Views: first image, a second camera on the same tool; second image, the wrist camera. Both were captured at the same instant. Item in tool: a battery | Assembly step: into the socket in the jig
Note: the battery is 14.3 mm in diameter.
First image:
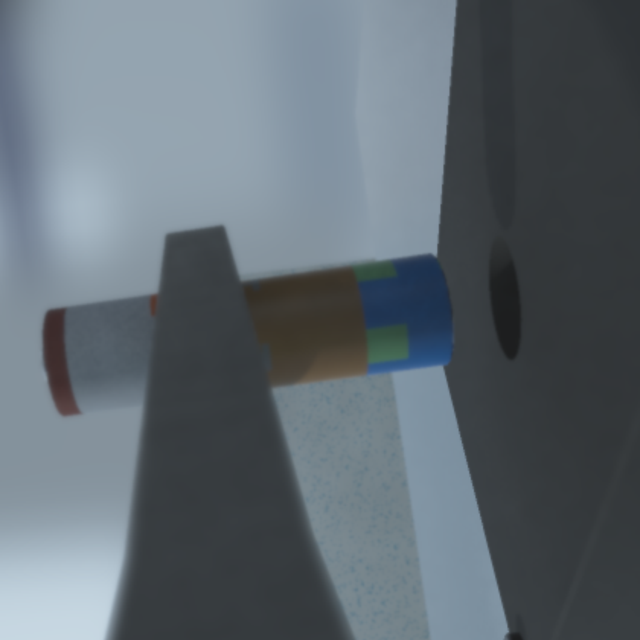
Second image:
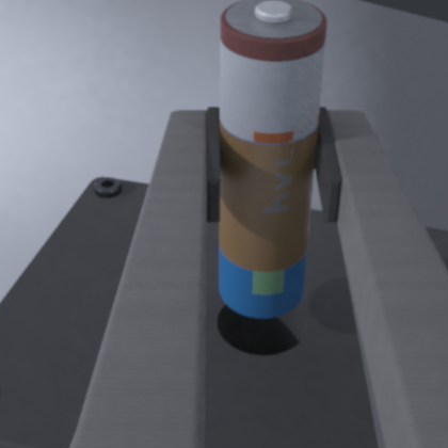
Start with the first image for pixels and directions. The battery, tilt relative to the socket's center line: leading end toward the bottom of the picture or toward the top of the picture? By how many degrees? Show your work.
Leading end at (440, 308)
50 mm back along its center line: (54, 363)
If it were straight, that would be at (56, 351)
The difference has a component of 11.4 px toward the bottom of the picture
At about 7.53 px/mm, that's 11.4 / 7.53 = 1.5 mm
Its rear end leans asin(1.5 / 50) = 2° that way, so its leading end points toward the top of the picture
So: 2 deg up

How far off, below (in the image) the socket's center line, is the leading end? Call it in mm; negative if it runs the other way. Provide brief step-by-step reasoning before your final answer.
Leading end at (440, 308), socket at (504, 298)
Gap along the axis ≈ 7.8 mm
Pushed straight in, it lands at (504, 301)
Its miss has a component of 3.1 px toward the bottom of the picture
Scale that way ≈ 7.99 px/mm
Offset = 3.1 / 7.99 = 0.4 mm
So: +0.4

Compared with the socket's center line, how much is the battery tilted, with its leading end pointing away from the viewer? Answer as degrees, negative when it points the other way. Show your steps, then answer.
If it were straight, the battery would be seen about 81° from end-on
It's seen about 78° from end-on
Its rear end leans 81 - 78 = 3° toward the viewer, so its leading end points away from the viewer
So: +3
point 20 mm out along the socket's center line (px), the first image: (342, 316)
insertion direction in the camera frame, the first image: [0.98, -0.11, -0.14]
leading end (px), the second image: (261, 288)
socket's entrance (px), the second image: (261, 322)
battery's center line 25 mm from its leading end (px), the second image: (266, 168)
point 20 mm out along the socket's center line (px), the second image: (265, 229)
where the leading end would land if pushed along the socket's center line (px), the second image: (259, 323)

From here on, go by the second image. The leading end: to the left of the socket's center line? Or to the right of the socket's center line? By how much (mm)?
0.3 mm left
